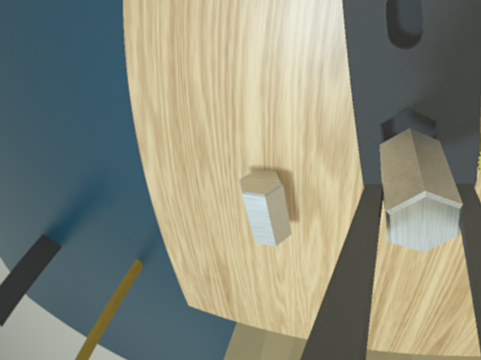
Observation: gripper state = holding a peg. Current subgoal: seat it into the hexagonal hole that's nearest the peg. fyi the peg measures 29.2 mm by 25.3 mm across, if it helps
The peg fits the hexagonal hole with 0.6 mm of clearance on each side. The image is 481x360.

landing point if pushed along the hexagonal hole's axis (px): [409, 129]
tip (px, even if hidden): [409, 155]

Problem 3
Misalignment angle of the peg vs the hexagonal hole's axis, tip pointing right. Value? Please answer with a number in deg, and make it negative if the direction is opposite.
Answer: -7

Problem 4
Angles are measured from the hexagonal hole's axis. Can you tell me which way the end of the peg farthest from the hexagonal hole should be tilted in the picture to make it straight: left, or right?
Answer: Left

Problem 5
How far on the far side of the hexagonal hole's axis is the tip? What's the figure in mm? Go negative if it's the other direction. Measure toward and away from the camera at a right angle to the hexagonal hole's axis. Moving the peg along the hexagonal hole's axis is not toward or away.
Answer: -4.2

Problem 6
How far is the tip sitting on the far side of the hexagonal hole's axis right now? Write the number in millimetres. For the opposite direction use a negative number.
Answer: -4.2
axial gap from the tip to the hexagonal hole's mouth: 22.9 mm

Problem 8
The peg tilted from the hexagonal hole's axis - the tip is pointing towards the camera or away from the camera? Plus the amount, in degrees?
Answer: 1 degree away

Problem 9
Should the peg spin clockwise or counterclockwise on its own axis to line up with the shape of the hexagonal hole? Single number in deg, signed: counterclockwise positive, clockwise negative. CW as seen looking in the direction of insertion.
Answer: 2

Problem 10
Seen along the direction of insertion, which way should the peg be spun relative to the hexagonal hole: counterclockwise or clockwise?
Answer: It should be spun counterclockwise.
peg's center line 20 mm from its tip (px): [415, 183]
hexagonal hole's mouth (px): [410, 137]
